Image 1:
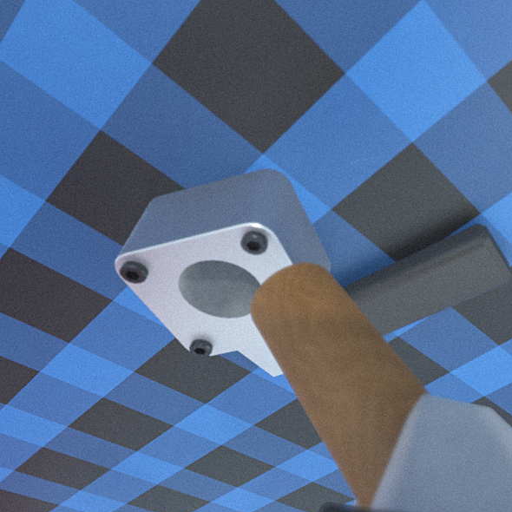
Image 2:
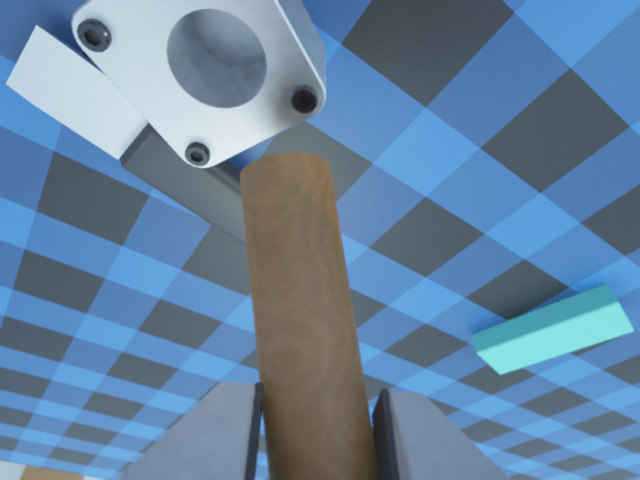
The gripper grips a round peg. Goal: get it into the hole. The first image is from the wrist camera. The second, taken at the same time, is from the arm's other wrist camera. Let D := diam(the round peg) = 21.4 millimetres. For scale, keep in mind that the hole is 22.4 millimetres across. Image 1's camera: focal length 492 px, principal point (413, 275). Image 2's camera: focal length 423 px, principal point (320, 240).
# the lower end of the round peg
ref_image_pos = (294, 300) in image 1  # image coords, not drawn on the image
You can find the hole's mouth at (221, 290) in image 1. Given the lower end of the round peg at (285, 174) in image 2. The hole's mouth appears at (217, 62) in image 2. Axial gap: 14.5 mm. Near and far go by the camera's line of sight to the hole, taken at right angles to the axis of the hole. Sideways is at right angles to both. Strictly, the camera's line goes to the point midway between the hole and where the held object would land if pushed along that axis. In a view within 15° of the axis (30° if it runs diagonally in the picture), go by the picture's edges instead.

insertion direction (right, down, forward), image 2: [0.01, -0.70, 0.71]
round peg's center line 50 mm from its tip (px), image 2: (314, 397)
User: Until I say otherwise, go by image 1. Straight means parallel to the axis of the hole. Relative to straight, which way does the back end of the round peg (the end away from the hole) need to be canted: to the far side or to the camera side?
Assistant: Far side
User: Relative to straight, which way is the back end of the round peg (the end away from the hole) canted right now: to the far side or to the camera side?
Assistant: Camera side
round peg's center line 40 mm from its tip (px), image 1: (379, 421)
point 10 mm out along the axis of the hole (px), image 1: (212, 317)
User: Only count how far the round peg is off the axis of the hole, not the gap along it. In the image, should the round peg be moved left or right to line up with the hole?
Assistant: Left
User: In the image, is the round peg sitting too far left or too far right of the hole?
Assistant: Right
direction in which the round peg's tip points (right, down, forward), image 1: [-0.56, -0.55, 0.62]
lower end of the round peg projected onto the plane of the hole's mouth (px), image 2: (289, 141)
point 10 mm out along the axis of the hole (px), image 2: (208, 81)
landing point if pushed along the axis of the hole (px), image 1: (301, 260)
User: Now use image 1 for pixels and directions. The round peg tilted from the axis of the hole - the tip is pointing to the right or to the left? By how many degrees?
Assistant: left, 28°
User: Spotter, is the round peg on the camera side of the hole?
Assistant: Yes
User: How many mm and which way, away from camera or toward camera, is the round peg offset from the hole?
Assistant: 17.9 mm toward the camera.
